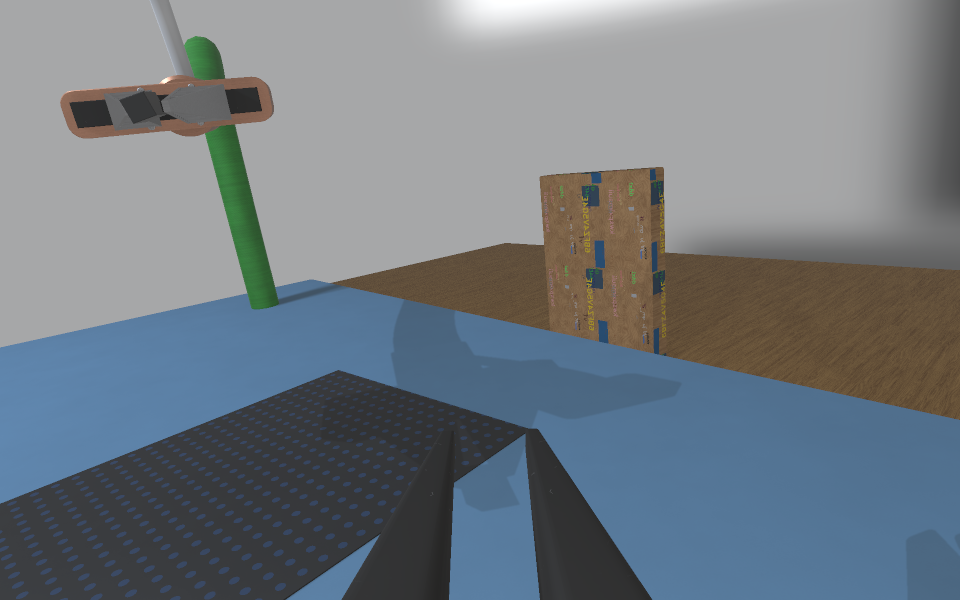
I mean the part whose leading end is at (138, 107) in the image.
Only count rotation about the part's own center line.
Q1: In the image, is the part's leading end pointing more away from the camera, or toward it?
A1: Toward
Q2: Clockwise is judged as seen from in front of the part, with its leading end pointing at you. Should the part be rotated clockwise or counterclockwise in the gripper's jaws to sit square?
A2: Clockwise
